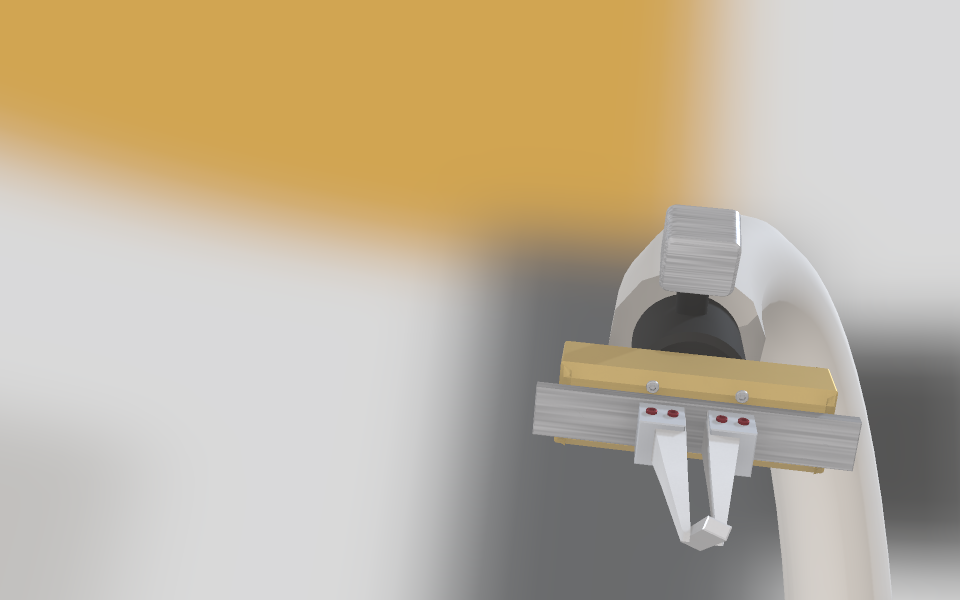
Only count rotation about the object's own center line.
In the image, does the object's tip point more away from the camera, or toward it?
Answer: toward
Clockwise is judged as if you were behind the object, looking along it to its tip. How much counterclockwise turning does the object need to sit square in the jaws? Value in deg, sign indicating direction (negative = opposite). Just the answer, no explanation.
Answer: -18.6
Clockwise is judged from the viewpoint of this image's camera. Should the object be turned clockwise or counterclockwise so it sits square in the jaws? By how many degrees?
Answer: counterclockwise, 18.6°
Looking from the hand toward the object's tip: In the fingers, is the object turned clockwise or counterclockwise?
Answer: counterclockwise
